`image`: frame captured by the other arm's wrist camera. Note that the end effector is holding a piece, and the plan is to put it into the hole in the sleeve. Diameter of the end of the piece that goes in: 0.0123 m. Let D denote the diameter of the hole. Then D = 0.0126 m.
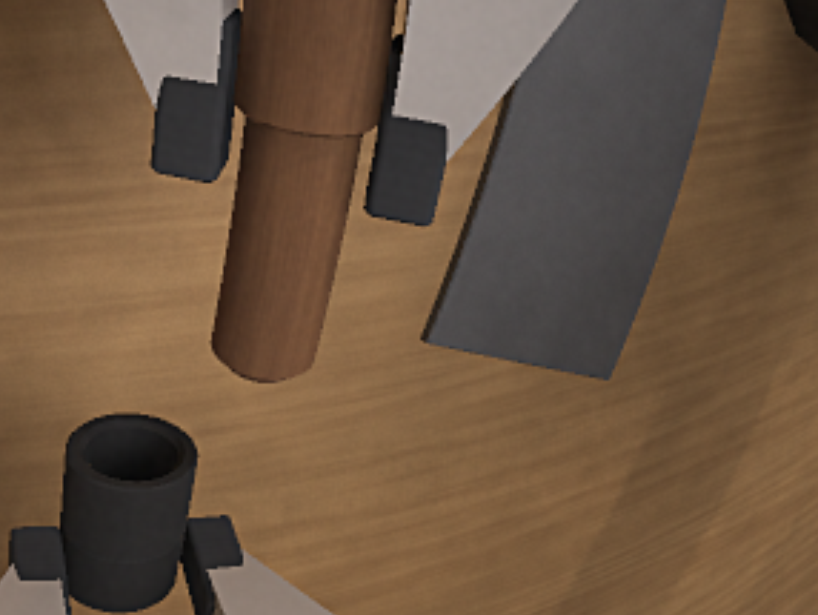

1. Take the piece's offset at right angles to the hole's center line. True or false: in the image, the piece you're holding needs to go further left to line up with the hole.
True
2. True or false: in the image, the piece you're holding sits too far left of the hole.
False
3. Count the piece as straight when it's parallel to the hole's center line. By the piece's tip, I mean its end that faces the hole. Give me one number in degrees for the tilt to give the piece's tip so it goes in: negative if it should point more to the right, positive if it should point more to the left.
-2°
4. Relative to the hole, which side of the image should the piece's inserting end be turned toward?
Right
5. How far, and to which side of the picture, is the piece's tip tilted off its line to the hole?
2° to the left
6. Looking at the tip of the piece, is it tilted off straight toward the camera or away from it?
Away
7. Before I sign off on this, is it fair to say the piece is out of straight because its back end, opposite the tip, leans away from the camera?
No
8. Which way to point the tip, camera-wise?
Toward the camera.
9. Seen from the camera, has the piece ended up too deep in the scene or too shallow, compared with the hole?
Too shallow
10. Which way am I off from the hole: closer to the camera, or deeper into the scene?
Closer to the camera.
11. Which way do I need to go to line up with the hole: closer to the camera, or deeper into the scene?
Deeper into the scene.
